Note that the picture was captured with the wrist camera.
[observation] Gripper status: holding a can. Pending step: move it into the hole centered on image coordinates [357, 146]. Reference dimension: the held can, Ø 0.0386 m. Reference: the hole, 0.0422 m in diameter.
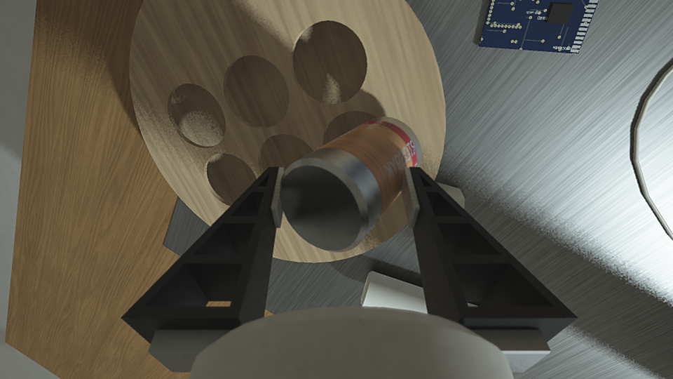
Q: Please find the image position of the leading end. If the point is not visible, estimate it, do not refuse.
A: (387, 151)
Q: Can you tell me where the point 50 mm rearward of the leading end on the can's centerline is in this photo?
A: (342, 189)
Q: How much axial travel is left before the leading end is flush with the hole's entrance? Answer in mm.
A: 9.6 mm
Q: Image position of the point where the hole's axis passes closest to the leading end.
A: (353, 152)
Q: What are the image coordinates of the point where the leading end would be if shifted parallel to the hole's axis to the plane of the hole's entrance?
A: (388, 145)
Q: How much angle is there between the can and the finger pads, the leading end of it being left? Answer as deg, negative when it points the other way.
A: -29.4
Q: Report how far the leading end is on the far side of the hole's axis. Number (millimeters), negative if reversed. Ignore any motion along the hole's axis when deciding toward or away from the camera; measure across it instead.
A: -8.6
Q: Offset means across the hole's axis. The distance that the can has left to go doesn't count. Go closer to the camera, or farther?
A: Farther.
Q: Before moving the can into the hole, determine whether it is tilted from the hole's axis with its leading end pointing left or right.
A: right
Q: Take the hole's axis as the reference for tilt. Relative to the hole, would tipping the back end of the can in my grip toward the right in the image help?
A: Yes
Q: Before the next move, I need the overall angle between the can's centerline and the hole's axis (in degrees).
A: 14.8°
